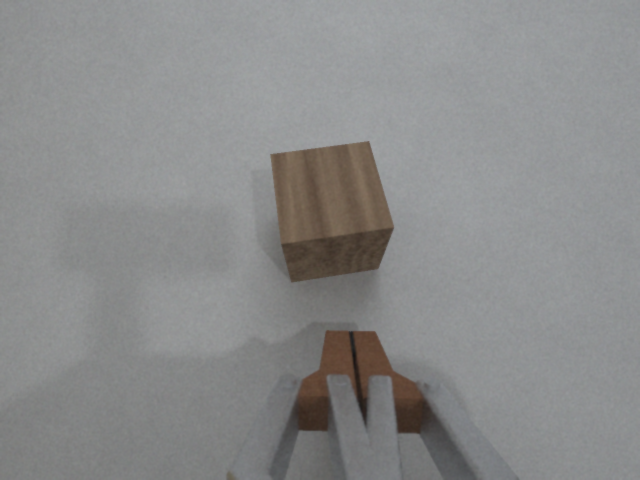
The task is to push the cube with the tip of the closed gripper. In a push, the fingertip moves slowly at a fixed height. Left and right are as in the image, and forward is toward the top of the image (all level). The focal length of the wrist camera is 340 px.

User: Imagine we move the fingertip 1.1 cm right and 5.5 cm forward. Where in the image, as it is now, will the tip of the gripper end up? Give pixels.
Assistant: [369, 225]

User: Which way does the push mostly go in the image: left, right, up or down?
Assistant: up

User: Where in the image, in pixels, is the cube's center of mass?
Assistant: [328, 215]

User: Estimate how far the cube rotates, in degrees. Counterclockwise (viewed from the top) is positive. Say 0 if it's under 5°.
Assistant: 30
